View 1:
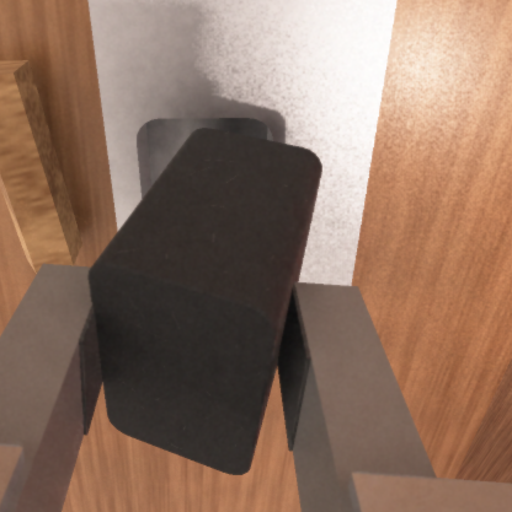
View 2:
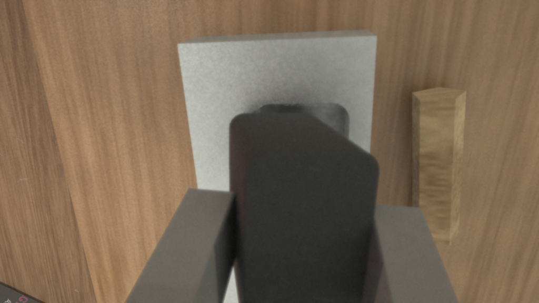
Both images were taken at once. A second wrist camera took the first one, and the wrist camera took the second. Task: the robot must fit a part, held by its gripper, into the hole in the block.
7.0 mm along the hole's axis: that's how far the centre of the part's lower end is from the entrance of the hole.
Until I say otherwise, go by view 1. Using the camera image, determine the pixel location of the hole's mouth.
(205, 213)
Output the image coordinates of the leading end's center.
(245, 225)
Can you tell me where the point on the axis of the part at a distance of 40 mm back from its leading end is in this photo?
(190, 349)
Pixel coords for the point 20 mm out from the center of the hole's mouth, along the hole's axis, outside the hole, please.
(202, 259)
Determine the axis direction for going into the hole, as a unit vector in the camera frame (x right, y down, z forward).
[0.05, -0.49, 0.87]
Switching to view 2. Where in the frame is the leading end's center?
(272, 183)
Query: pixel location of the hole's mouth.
(301, 173)
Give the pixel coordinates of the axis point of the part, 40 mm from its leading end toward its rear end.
(300, 240)
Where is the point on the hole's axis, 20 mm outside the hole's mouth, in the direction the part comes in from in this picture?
(299, 200)
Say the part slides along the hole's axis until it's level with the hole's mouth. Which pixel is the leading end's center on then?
(274, 175)
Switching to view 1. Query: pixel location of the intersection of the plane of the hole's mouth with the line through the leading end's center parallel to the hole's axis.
(244, 211)
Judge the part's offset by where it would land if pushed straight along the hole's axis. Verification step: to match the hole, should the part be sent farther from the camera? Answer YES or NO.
YES
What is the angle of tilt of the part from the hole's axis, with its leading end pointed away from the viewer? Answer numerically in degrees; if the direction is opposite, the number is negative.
-5
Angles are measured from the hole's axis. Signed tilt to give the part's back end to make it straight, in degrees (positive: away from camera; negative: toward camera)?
-5°
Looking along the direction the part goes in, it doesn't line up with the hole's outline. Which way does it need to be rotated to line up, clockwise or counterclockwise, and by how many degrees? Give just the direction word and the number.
counterclockwise 5
